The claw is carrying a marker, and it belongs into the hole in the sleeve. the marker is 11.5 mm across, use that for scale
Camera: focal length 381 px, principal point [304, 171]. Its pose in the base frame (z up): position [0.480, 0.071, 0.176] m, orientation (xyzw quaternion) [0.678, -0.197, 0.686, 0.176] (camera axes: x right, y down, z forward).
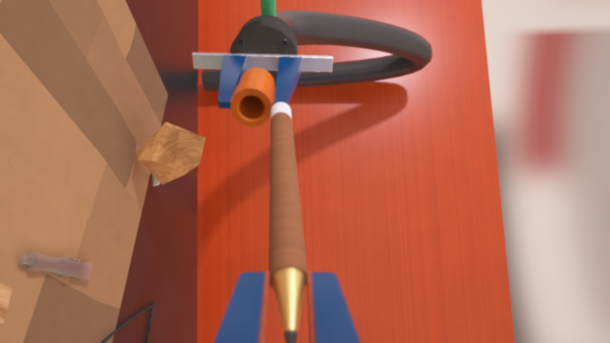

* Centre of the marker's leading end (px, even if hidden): [280, 111]

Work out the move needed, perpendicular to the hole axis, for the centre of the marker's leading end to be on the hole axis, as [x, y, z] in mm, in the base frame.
[-0.2, 2.3, -16.6]

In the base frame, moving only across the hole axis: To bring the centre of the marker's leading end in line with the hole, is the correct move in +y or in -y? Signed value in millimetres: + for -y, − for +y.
-2.3

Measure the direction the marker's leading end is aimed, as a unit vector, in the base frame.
[1.00, 0.02, -0.05]
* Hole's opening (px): [251, 108]

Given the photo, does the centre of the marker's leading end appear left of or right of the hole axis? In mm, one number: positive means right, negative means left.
16.7

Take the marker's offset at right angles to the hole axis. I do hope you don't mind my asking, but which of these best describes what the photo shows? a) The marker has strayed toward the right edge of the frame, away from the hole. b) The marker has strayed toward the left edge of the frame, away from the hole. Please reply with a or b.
a

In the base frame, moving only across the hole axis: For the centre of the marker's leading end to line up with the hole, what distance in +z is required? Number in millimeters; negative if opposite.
-16.6
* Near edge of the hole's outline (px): [253, 96]

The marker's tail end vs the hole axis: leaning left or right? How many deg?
3° right
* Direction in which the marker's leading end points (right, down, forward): [-0.07, -0.52, 0.85]
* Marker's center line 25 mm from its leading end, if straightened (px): [279, 129]
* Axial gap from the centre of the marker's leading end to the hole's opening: 0.4 mm

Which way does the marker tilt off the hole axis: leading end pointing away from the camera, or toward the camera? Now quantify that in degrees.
1° toward
